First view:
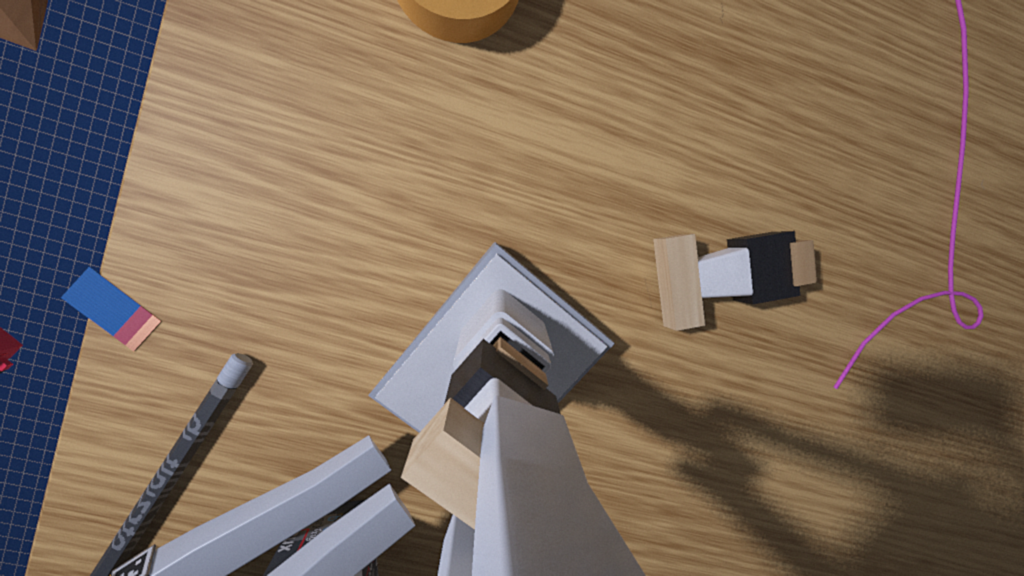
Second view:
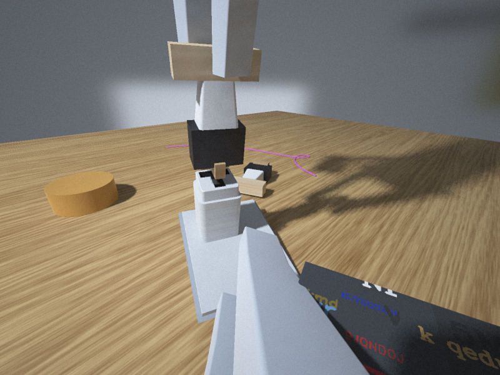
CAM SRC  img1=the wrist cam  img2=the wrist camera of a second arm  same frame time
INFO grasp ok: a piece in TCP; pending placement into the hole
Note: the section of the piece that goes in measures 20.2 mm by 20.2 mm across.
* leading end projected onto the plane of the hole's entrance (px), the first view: (503, 369)
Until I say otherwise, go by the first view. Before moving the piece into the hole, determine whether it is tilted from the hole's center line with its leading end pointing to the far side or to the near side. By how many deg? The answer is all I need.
0°
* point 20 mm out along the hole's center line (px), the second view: (216, 151)
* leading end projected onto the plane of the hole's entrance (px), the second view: (216, 178)
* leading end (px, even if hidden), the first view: (503, 376)
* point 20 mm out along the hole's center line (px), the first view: (504, 394)
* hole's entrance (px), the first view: (503, 369)
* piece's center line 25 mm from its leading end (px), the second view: (216, 135)
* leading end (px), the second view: (216, 171)
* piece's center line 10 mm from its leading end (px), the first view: (504, 388)
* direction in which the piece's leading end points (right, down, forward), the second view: [-0.08, 0.81, 0.58]
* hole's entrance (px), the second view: (216, 178)
